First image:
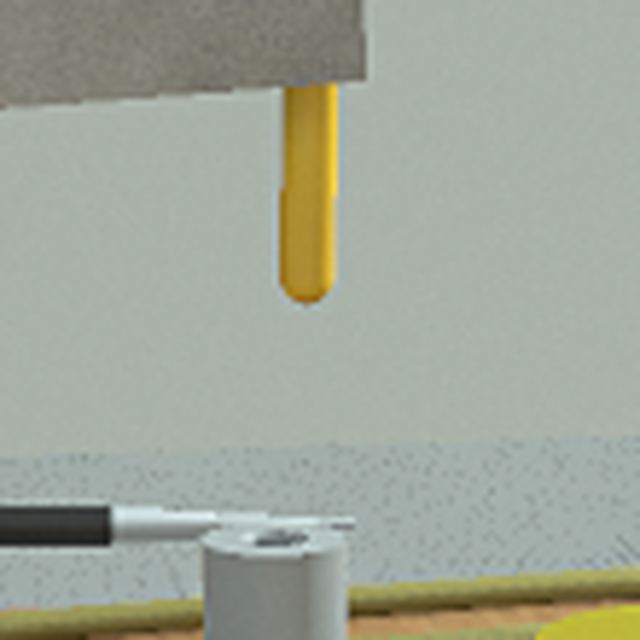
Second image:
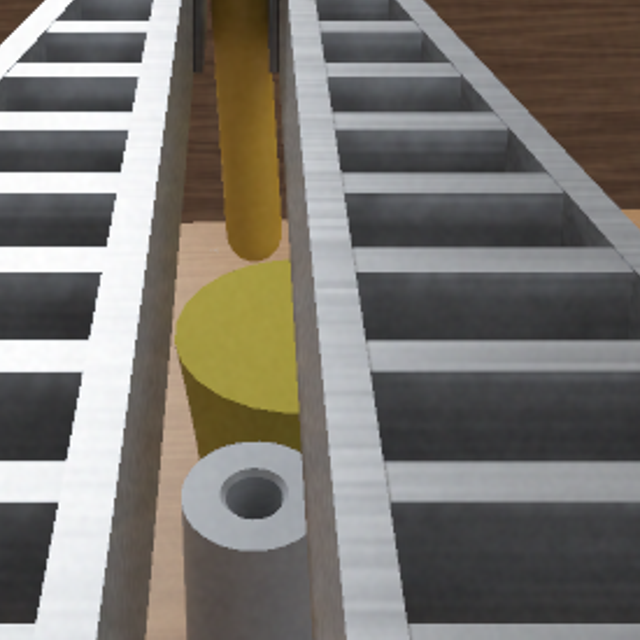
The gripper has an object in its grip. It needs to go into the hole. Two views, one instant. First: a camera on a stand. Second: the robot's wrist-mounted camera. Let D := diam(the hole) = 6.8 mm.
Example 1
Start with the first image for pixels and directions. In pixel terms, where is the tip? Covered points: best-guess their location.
(305,303)
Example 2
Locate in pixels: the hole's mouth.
(274,538)
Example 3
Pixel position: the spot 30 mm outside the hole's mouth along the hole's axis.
(271,288)
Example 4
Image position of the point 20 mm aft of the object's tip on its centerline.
(309,131)
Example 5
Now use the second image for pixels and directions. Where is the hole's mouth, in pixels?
(254,493)
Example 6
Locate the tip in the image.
(255,257)
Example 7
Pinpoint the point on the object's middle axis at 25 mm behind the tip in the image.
(242,52)
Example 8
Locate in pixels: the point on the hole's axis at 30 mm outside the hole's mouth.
(248,262)
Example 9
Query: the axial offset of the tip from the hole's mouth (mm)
28.2 mm
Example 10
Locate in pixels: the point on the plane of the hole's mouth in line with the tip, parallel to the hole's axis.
(260,469)
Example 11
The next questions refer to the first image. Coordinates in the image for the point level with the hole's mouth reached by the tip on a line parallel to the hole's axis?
(307,538)
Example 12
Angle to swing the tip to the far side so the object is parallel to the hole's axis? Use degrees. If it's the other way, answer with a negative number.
2
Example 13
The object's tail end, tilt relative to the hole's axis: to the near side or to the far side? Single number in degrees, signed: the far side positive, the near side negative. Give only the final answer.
2
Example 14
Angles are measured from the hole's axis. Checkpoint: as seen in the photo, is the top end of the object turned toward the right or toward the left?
right
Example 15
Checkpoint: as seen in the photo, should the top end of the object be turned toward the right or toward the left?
left
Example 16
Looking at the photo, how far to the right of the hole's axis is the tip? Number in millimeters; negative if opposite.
4.0
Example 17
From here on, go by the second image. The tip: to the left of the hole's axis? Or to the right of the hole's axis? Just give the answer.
right
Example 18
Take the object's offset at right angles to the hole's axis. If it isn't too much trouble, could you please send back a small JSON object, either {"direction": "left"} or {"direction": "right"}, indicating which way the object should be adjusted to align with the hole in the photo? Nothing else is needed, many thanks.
{"direction": "left"}
